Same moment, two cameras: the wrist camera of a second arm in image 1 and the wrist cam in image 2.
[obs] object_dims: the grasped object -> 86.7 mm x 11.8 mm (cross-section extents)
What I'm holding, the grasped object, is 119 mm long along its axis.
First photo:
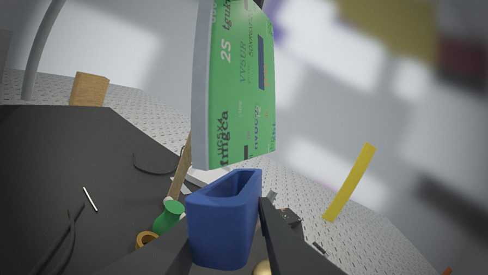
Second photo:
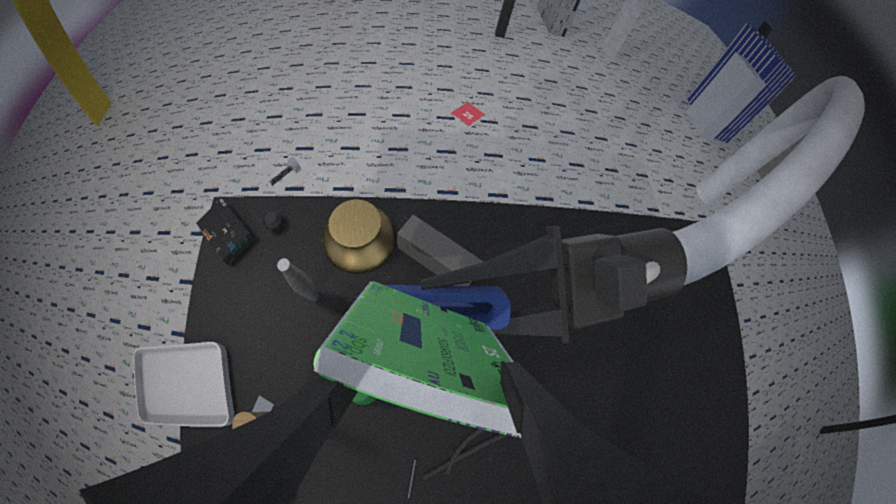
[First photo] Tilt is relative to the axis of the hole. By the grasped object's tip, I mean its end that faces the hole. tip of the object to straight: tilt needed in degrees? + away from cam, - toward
-6°
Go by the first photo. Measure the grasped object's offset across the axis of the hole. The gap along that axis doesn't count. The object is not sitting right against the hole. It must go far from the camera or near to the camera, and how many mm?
Near to the camera, by 1.2 mm.
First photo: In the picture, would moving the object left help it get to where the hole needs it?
Yes
